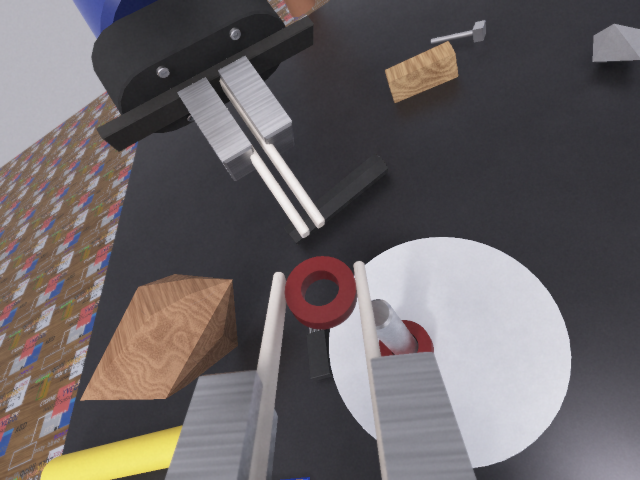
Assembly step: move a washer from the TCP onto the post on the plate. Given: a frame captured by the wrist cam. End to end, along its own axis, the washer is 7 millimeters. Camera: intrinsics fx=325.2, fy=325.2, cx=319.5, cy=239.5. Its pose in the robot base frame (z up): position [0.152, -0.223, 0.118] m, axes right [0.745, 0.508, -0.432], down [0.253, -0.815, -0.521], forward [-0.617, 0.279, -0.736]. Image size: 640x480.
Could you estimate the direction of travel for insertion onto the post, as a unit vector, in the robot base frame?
[0.00, 0.00, -1.00]

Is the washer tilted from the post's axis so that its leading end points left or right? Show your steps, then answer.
Leading end at (322, 295)
10 mm back along its center line: (318, 283)
If it were straight, that would be at (310, 283)
The difference has a component of 8.0 px right
At about 2.8 px/mm, that's 8.0 / 2.8 = 2.9 mm
Its top leans asin(2.9 / 10) = 17° that way, so its leading end points left
=> left

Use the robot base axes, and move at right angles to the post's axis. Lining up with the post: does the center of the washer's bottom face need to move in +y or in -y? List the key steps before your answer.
Move right ≈ 14.4 mm, along [0.83, 0.56, 0.00]
Move down in the image ≈ 3.6 mm, along [0.56, -0.83, 0.00]
y: 14.4 × 0.56 + 3.6 × -0.83 = 5.1 mm
=> +y

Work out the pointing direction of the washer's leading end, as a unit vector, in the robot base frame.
[-0.26, -0.13, -0.96]

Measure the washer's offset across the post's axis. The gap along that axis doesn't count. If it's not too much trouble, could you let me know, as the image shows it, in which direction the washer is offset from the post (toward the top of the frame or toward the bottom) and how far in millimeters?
Toward the top of the frame, 3.6 mm

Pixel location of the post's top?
(376, 313)

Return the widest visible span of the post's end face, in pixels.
27 px

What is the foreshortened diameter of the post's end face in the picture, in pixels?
25 px

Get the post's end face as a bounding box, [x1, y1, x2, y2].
[363, 300, 389, 326]

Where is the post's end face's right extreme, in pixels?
(389, 310)

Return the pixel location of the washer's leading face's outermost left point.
(289, 298)

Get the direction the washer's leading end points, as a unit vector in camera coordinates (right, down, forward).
[0.16, 0.54, 0.83]

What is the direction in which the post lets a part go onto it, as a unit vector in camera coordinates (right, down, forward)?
[0.43, 0.52, 0.74]

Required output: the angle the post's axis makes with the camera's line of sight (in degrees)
27°

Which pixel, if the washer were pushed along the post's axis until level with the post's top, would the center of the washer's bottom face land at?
(339, 310)

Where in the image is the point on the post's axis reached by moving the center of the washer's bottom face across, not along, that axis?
(362, 297)
